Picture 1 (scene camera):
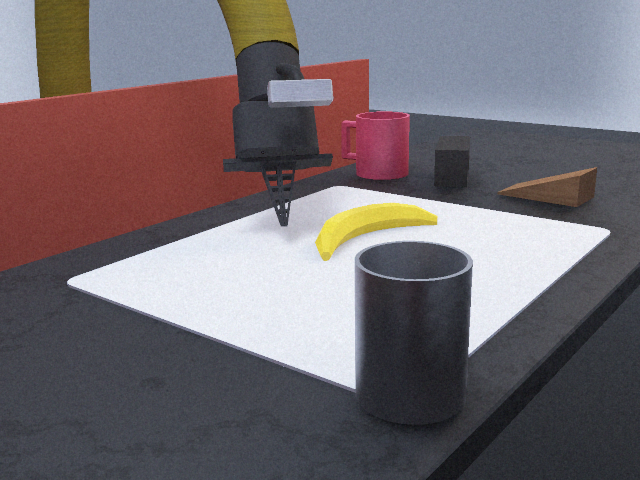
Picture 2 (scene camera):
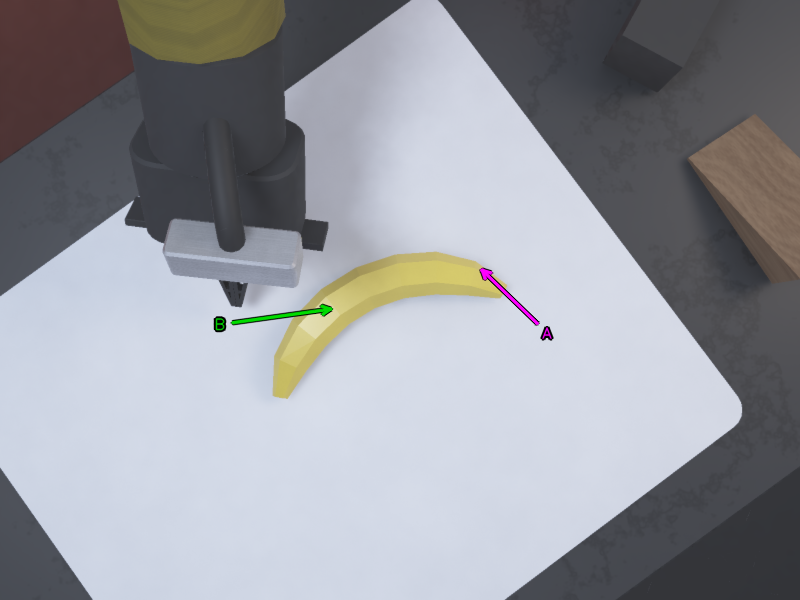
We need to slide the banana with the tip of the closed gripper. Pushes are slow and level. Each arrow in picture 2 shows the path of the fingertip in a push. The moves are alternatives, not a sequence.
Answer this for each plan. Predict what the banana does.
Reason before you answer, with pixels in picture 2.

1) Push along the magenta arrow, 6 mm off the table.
Center of mass: (371, 301)
Path: (537, 323) to (482, 270)
Looking along the push, its line passes 71 mm right of the center of mass.
Pushing on the right turns it counterclockwise.
Answer: It slides, and turns counterclockwise by about 10° (seen from above).

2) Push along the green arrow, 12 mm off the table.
Center of mass: (371, 301)
Path: (232, 322) to (330, 309)
Looking along the push, its line passes 1 mm right of the center of mass.
The fingertip meets that side 51° from head-on, so it slides along it, and the force ends up right of the center of mass.
That turns it counterclockwise.
Answer: It slides, and turns counterclockwise by about 10° (seen from above).
